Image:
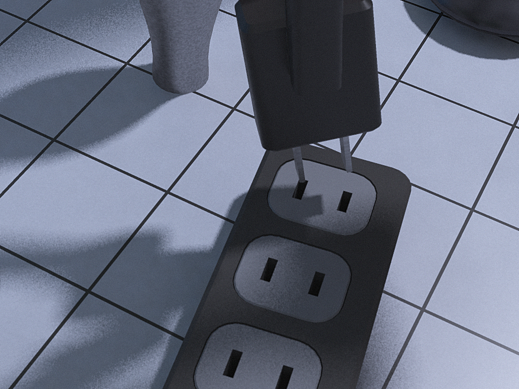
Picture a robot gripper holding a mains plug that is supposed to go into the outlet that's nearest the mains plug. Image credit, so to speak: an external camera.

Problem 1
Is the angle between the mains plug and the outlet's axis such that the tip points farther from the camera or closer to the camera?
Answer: Closer

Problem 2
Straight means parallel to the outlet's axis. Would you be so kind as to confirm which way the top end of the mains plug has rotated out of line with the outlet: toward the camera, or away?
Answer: Away

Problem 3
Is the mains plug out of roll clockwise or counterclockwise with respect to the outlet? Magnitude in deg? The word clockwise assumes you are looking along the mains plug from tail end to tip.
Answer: Counterclockwise, 27°

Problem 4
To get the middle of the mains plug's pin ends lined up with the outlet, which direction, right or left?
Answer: Right

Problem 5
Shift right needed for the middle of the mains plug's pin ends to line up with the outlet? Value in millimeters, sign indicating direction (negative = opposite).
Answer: 0.7

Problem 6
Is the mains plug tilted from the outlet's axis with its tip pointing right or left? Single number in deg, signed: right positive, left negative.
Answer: 13

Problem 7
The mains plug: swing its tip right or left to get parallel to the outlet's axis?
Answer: Left

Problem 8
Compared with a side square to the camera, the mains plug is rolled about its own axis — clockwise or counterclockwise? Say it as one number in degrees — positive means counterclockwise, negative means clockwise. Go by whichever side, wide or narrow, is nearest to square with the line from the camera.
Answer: 7

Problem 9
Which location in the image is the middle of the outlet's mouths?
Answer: [322, 195]

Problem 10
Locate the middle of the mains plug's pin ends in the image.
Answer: [323, 170]

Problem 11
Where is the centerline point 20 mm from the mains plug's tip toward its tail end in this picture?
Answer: [315, 110]

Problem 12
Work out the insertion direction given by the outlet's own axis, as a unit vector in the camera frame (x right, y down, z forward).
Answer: [-0.06, 0.64, 0.77]

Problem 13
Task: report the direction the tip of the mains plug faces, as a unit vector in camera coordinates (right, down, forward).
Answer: [0.14, 0.75, 0.64]

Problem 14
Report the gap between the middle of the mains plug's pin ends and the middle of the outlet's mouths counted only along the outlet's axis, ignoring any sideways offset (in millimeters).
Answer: 9.9 mm

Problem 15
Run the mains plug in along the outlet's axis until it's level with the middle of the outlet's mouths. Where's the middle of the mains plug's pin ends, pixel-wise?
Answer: [319, 194]
